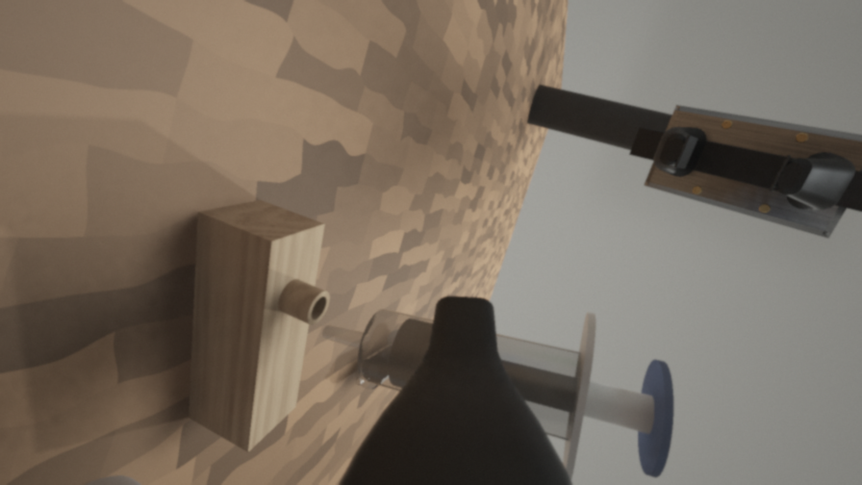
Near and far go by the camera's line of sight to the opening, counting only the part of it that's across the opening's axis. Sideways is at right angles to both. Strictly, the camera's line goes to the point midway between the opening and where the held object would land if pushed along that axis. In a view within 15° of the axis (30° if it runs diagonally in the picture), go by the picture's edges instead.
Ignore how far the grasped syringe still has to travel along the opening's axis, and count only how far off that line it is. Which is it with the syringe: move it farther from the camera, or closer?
Move it closer to the camera, 4 mm.

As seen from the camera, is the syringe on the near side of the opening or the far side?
far

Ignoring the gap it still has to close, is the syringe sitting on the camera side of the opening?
No

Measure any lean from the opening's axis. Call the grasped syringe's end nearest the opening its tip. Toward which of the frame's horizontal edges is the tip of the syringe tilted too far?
Toward the bottom edge

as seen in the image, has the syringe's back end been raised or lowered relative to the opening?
it's been raised.

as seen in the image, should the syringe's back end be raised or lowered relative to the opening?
it should be lowered.

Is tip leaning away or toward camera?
away

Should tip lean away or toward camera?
toward

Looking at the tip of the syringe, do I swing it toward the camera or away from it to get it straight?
Toward

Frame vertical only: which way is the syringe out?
Toward the bottom

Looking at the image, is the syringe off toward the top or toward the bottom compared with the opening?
It's off toward the bottom of the image.

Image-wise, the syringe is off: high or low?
Low
